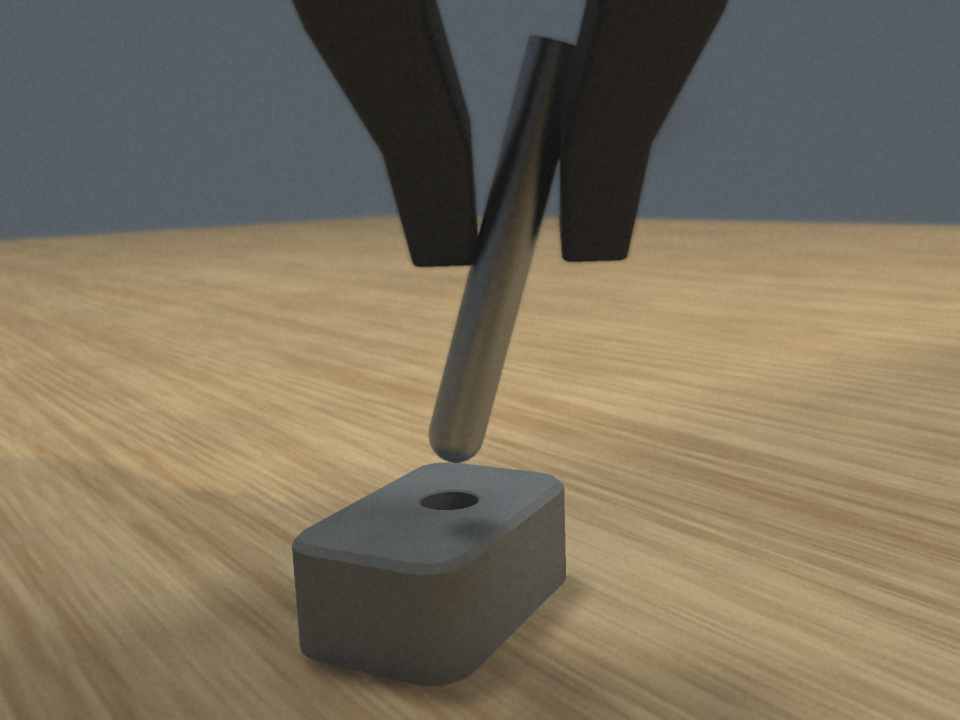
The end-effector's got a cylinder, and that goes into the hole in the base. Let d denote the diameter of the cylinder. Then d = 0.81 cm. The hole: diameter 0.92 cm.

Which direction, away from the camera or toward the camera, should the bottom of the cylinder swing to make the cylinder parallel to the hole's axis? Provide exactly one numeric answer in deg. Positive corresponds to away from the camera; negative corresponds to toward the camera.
-3
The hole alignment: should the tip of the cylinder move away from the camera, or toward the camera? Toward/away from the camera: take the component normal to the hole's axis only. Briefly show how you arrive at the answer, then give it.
Bottom at (449, 460), hole at (449, 499)
Gap along the axis ≈ 9.3 mm
Pushed straight in, it lands at (452, 520)
Its miss has a component of 21.3 px toward the camera
Scale that way ≈ 2.22 px/mm
Offset = 21.3 / 2.22 = 9.6 mm
=> away
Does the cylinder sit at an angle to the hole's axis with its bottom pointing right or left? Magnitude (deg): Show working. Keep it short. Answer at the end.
Bottom at (449, 460)
50 mm back along its center line: (539, 117)
If it were straight, that would be at (433, 106)
The difference has a component of 104.0 px right
At about 7.38 px/mm, that's 104.0 / 7.38 = 14.1 mm
Its tail end leans asin(14.1 / 50) = 16° that way, so its bottom points left
=> left, 16°
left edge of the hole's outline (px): (420, 501)
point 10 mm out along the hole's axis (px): (446, 438)
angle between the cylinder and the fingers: 37°
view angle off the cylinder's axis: 71°
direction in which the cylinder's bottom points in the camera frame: [-0.25, 0.94, 0.22]
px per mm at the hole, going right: 6.3
